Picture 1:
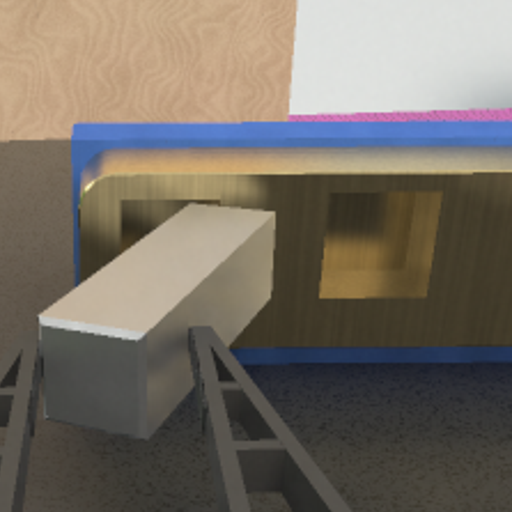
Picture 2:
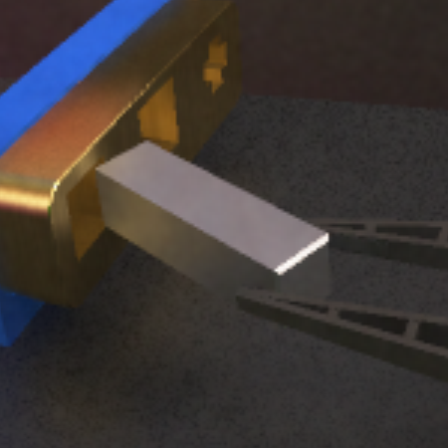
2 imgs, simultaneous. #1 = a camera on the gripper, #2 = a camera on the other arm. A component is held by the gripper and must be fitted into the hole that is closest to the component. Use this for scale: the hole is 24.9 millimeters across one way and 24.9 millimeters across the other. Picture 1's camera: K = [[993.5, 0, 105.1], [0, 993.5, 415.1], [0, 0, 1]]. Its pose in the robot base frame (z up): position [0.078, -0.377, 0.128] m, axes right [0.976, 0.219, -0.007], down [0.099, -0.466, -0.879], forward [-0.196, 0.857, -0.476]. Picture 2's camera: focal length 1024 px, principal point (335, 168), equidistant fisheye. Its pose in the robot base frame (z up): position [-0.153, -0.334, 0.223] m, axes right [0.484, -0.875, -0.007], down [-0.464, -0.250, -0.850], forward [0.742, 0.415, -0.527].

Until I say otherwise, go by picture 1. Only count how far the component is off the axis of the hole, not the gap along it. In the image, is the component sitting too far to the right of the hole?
Yes

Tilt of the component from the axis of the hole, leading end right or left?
Right
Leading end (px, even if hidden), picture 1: (232, 249)
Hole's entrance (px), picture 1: (169, 247)
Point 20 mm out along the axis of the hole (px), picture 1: (174, 275)
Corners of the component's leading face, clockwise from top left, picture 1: (196, 207), (272, 215), (268, 290), (195, 280)
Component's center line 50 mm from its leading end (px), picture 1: (155, 320)
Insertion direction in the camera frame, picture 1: [0.00, -0.48, 0.88]
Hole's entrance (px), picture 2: (90, 207)
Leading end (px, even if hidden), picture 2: (123, 181)
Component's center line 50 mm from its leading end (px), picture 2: (227, 240)
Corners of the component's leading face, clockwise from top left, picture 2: (95, 168), (142, 144), (149, 193), (104, 218)
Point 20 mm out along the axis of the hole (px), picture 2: (146, 217)
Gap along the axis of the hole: 0.004 m
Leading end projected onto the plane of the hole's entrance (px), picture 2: (111, 179)
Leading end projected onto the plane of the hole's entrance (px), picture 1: (230, 243)
